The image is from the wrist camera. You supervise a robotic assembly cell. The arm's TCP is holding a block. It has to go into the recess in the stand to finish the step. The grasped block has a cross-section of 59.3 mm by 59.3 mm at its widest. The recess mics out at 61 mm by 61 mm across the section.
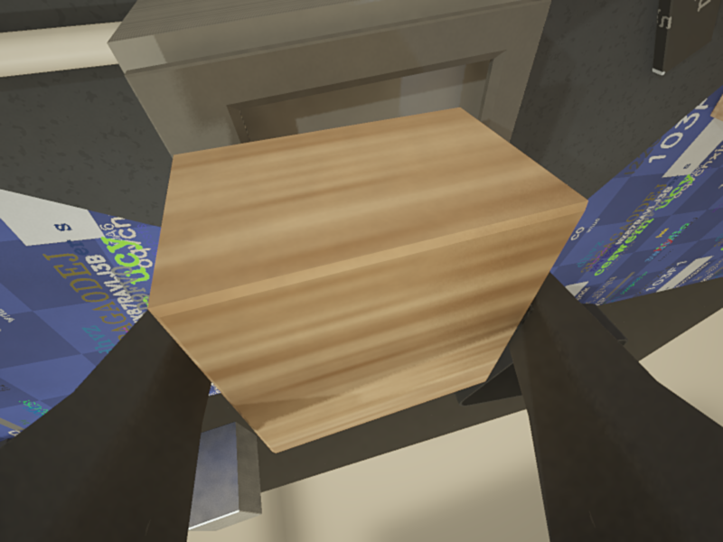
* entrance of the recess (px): [379, 195]
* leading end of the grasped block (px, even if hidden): [339, 236]
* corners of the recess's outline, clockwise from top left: [239, 112], [497, 60], [457, 241], [301, 284]
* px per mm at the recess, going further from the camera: 2.6
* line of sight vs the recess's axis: 41 degrees
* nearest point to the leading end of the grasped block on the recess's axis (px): [392, 220]
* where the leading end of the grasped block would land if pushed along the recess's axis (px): [329, 210]
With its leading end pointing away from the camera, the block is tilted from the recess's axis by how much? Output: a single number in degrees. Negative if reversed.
+2
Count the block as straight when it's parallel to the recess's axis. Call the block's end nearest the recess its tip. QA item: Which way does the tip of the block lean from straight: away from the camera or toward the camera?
The tip leans 2° away from the camera.
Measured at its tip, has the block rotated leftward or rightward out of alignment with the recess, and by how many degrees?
Leftward, 2°
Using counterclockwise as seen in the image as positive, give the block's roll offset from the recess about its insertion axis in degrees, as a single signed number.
-3
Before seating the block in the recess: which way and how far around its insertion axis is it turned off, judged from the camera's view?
clockwise 3°
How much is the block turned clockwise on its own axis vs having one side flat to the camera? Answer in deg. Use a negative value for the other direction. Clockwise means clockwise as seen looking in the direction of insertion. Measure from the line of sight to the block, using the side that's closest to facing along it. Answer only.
+12
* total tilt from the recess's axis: 3 degrees
